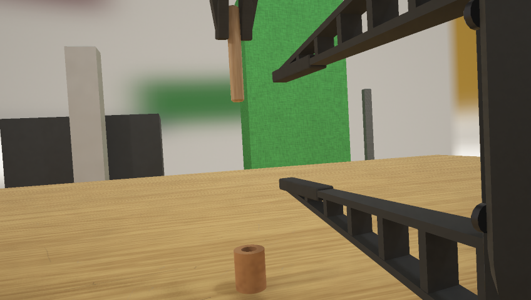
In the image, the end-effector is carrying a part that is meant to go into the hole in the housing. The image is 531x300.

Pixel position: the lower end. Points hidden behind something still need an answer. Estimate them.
(237, 101)

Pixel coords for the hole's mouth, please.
(249, 249)

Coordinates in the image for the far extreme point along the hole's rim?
(248, 246)

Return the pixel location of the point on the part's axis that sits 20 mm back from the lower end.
(235, 58)

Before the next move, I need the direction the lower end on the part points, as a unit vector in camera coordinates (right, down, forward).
[0.05, 1.00, 0.03]

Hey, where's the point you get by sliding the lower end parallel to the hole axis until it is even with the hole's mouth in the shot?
(246, 245)

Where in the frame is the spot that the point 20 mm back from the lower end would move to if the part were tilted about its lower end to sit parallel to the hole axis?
(235, 58)

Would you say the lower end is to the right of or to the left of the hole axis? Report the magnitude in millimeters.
left, 1 mm

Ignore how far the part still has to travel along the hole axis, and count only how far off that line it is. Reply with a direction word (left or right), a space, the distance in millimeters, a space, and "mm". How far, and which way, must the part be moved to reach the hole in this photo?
right 1 mm

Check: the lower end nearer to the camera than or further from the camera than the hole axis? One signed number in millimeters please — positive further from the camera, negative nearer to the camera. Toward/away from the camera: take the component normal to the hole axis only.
6

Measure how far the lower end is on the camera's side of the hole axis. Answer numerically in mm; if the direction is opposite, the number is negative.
-6

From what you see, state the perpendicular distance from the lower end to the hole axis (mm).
6 mm
